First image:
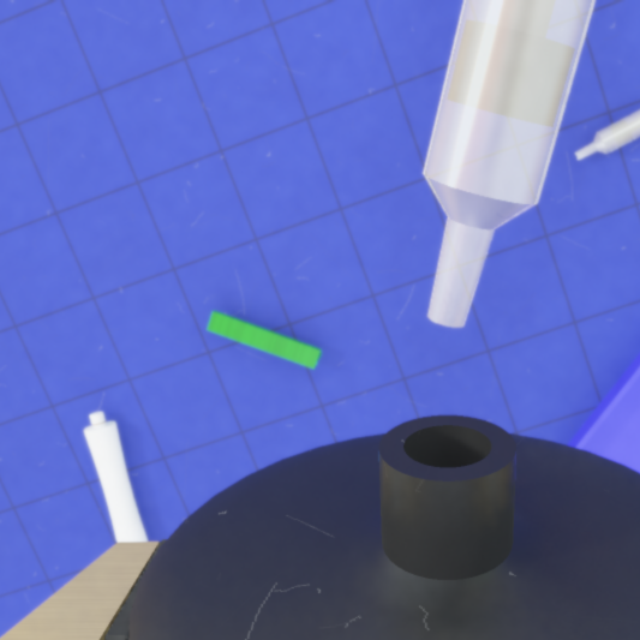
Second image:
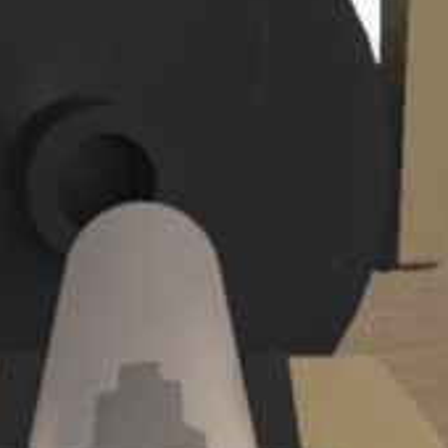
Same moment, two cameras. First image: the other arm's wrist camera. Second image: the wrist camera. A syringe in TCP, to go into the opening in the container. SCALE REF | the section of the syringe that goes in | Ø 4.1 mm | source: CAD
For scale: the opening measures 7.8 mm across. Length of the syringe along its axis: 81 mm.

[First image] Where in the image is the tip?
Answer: (446, 320)
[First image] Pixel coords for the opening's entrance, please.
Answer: (447, 445)
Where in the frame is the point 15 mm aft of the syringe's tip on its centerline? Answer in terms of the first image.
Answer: (490, 148)
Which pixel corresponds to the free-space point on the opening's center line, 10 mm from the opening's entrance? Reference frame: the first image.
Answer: (447, 339)
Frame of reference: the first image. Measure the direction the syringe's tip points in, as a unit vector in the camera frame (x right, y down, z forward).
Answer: [-0.24, 0.92, 0.31]
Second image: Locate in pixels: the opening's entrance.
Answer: (106, 184)
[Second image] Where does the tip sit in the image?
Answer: (142, 243)
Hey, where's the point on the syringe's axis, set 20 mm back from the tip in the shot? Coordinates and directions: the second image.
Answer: (142, 309)
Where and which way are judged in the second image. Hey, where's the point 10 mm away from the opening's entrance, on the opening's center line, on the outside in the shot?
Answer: (138, 200)
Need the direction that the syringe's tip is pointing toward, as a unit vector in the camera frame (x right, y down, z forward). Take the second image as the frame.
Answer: [-0.02, -0.01, 1.00]
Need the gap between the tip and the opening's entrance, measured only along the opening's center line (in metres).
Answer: 0.011
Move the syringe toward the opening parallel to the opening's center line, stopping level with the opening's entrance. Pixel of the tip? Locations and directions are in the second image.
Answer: (107, 222)
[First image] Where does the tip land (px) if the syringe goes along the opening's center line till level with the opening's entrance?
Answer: (445, 430)
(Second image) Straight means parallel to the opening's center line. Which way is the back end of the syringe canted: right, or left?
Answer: It's canted left.
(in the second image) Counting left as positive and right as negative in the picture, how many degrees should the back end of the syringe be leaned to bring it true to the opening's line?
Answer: -14°
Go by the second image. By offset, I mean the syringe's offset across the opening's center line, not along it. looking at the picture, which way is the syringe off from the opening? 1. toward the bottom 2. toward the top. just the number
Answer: 1
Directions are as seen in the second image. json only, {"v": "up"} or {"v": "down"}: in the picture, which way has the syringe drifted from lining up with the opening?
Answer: {"v": "down"}
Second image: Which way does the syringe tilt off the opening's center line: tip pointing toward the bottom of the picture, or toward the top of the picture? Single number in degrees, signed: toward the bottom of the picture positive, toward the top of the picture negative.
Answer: -3
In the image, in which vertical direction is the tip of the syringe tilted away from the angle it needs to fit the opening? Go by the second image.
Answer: Up
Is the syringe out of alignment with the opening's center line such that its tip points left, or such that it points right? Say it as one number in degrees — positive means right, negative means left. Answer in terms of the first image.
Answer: -14
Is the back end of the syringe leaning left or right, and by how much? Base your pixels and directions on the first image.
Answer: Right, 14°
